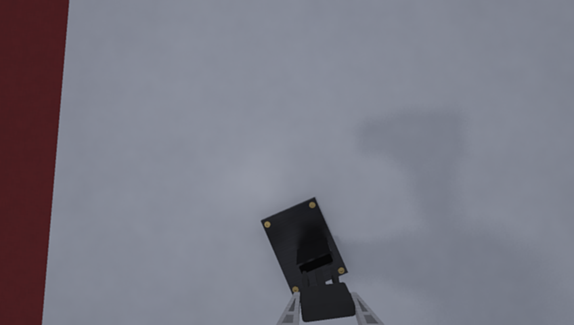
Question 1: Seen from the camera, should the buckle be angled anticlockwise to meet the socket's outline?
Yes
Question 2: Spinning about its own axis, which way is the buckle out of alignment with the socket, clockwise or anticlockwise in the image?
It's out clockwise.
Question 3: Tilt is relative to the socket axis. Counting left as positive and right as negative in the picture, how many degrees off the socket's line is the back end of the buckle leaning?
-3°
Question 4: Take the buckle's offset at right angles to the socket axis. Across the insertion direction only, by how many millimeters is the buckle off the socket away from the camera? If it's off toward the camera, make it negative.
+3.8 mm
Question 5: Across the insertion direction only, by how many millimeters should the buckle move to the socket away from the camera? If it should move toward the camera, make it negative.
-3.8 mm
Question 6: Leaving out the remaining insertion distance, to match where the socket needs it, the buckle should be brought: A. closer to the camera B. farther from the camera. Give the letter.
A
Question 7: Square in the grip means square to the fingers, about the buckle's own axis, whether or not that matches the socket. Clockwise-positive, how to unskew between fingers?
+5°
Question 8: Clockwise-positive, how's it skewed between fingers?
-5°
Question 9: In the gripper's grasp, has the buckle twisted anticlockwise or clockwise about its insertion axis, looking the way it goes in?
Anticlockwise
